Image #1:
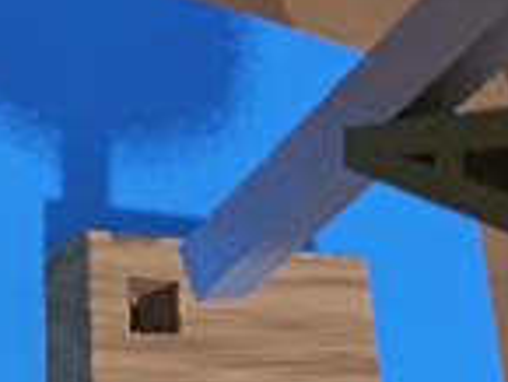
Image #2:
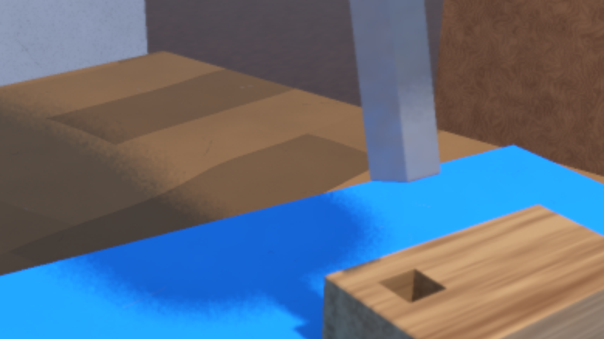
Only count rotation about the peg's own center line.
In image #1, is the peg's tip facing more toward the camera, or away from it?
Away
